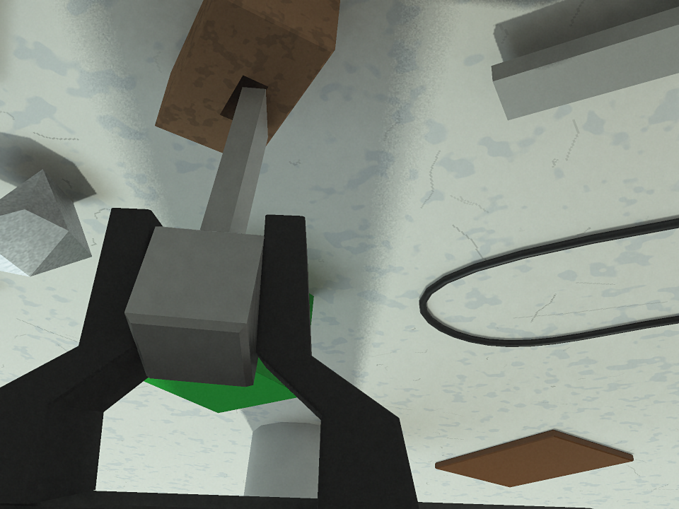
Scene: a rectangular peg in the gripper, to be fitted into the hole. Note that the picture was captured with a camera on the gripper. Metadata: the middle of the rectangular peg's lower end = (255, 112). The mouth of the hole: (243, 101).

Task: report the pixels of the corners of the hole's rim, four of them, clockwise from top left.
(242, 75), (268, 86), (243, 125), (219, 114)
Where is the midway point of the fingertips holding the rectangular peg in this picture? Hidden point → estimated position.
(218, 233)
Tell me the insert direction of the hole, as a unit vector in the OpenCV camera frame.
[0.07, -0.84, 0.54]
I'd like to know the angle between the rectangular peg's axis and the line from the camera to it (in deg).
38.1 degrees
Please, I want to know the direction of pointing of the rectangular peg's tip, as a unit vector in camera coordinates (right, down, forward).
[0.07, -0.75, 0.66]
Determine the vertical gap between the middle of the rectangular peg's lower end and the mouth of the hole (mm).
1.1 mm
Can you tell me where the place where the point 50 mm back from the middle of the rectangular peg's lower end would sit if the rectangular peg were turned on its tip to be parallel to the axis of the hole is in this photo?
(215, 325)
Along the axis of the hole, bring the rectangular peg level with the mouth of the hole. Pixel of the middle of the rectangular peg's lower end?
(256, 109)
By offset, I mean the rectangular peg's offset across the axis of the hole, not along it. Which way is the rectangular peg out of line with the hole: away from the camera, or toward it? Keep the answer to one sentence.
It is out of line away from the camera.
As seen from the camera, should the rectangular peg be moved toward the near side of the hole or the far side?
near
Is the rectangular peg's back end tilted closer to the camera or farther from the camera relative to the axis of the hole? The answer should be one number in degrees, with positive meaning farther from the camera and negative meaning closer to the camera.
-8.2
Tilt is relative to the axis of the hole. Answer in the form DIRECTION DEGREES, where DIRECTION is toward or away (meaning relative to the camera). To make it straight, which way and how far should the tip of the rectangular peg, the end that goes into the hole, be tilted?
toward 8.2
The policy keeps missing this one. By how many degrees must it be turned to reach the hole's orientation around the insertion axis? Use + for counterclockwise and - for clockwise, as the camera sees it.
-27.4°
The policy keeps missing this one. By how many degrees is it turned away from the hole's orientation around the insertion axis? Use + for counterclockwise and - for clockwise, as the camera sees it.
27.4°
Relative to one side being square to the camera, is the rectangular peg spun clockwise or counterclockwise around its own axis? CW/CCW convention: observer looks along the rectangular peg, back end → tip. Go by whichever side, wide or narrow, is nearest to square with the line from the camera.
Counterclockwise
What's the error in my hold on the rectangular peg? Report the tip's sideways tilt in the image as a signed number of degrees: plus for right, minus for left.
2.6°
